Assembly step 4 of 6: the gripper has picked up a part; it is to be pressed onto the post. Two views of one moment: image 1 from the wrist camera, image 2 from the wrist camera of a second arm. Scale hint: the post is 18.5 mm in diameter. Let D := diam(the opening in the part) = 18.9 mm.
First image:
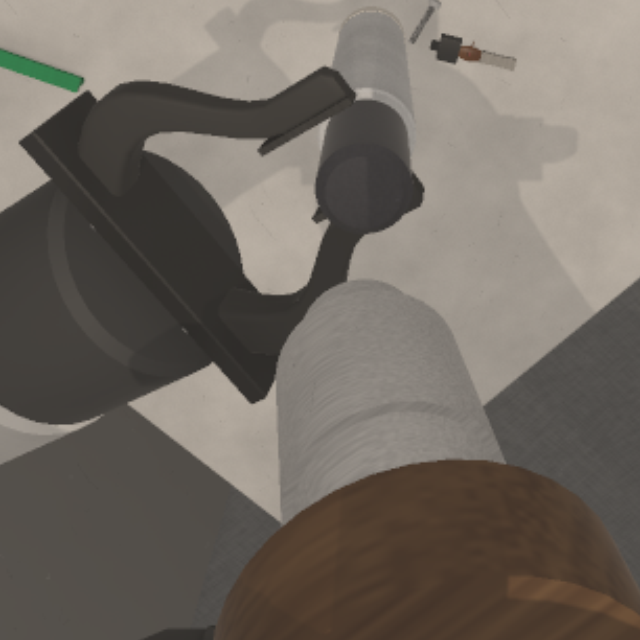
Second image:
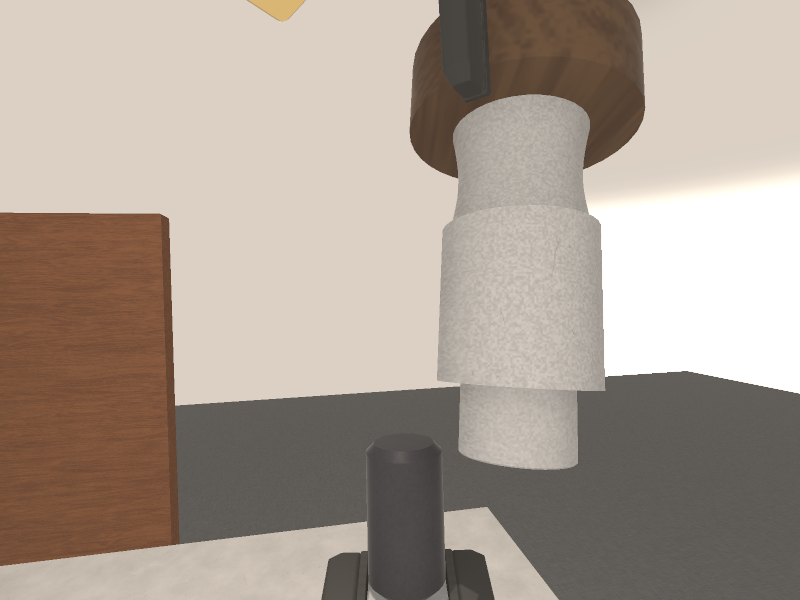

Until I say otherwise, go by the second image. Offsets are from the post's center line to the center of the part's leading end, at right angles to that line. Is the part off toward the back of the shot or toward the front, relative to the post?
Toward the front

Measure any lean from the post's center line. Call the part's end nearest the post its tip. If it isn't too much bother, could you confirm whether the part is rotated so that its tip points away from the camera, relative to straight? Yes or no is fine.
No

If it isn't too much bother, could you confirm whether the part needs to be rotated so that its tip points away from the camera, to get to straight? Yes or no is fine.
Yes

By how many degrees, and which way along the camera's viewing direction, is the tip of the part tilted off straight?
7° toward the camera

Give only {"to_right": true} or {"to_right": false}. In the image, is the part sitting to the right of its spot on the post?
{"to_right": true}

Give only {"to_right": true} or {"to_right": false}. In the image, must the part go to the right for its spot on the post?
{"to_right": false}

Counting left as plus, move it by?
24 mm

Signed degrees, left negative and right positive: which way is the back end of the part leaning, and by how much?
+4°

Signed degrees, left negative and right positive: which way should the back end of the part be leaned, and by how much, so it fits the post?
-4°
